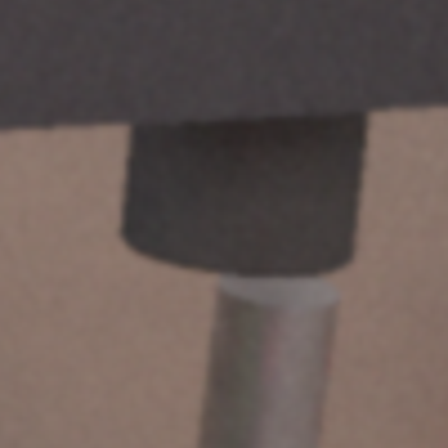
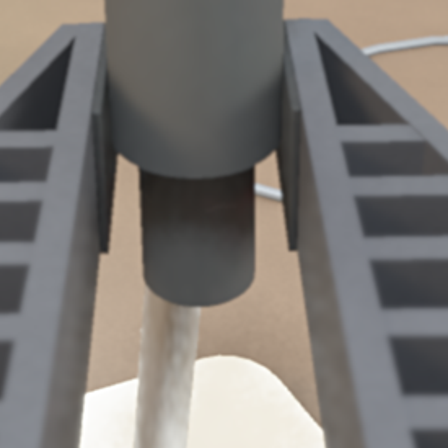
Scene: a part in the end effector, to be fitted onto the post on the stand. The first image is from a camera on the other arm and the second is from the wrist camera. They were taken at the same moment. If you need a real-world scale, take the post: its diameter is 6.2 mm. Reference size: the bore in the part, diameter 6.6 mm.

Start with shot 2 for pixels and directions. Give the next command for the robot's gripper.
Tilt the part's back end 5° right, pivoting on its leading end. Shift the part 3 mm left and 3 mm to the far side. Then slide it straight on.
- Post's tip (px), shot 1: (279, 287)
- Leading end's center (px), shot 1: (235, 251)
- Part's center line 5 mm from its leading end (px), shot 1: (246, 151)
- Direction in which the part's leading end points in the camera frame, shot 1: [-0.08, 0.98, 0.20]
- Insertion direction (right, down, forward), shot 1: [-0.10, 0.95, 0.29]
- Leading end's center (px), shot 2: (198, 274)
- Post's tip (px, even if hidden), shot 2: (174, 273)
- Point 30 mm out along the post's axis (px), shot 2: (196, 14)
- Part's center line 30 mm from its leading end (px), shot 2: (193, 3)
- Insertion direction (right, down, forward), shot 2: [-0.06, 0.89, 0.45]
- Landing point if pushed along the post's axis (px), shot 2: (196, 295)
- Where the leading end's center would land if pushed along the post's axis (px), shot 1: (229, 302)
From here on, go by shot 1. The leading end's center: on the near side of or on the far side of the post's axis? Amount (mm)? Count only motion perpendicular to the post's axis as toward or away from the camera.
Near side, 3 mm
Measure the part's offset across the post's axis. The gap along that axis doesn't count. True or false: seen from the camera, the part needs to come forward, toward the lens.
False
